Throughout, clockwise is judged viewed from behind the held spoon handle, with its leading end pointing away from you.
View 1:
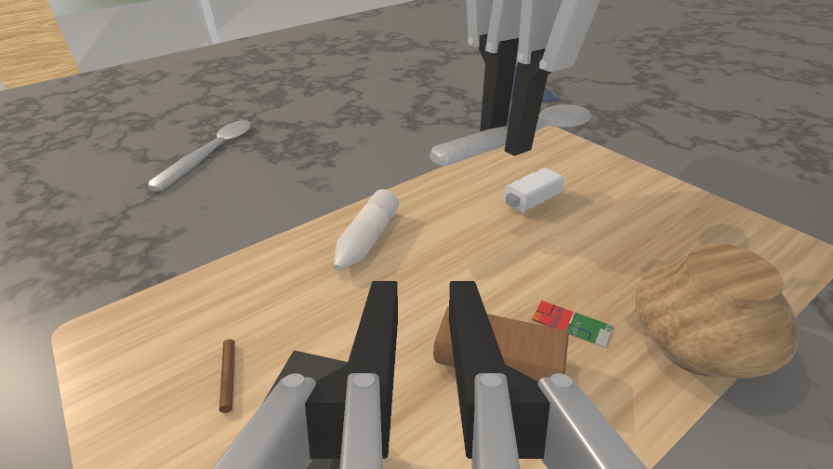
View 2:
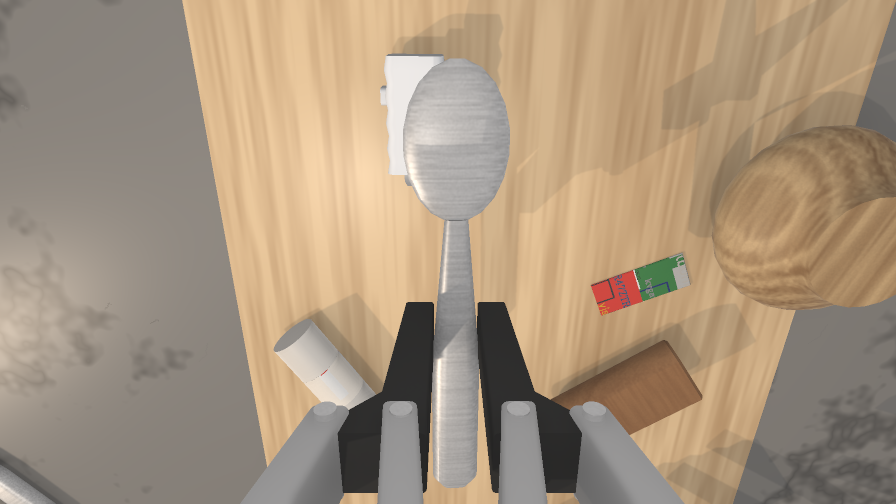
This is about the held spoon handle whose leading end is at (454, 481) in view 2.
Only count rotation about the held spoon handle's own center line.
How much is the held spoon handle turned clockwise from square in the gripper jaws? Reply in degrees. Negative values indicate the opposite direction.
-4
